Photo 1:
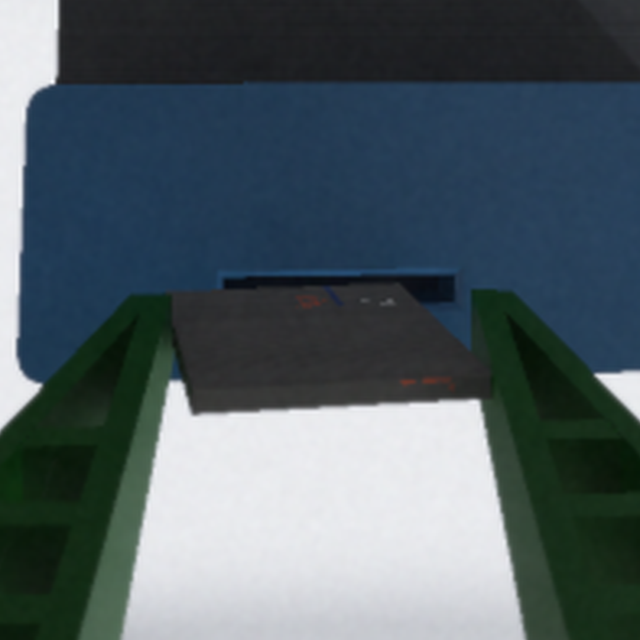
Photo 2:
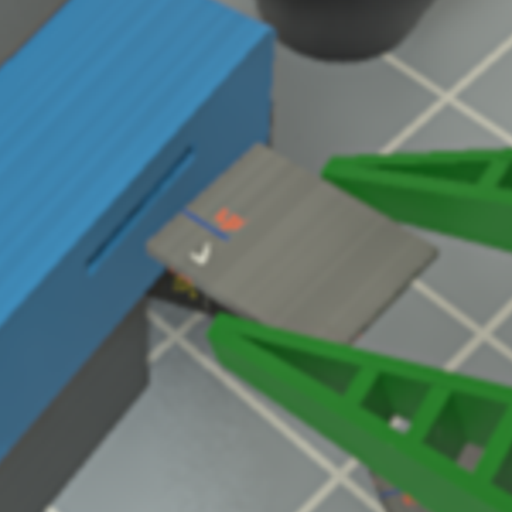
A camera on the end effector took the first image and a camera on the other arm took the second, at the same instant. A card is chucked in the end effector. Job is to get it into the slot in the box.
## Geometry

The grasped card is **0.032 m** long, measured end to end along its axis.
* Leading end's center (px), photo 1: (283, 297)
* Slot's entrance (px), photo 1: (340, 290)
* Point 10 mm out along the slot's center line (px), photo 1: (348, 301)
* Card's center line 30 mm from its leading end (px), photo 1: (341, 386)
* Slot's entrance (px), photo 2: (144, 206)
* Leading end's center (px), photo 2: (203, 196)
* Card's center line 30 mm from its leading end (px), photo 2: (371, 301)
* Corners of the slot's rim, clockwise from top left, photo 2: (194, 143), (194, 155), (91, 271), (90, 259)
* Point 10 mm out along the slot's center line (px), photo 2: (201, 239)
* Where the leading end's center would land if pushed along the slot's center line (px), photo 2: (169, 177)
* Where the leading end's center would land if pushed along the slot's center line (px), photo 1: (281, 291)

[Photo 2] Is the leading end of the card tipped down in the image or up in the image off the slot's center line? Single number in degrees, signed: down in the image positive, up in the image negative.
-2

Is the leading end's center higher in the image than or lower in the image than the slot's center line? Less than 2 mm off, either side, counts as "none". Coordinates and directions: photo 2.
Higher

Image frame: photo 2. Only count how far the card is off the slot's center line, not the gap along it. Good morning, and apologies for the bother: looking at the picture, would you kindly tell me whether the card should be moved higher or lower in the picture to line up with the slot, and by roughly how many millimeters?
Lower, by 5.4 mm

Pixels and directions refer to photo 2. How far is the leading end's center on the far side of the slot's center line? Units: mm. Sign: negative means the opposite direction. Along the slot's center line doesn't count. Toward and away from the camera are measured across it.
3.2

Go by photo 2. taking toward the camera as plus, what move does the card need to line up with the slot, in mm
+3.2 mm

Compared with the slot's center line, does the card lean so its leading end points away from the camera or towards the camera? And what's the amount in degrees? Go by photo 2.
Away, 10 degrees

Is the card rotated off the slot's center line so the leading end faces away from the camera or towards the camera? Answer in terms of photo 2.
Away

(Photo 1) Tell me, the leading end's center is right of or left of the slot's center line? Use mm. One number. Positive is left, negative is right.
6.3

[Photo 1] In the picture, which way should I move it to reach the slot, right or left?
right
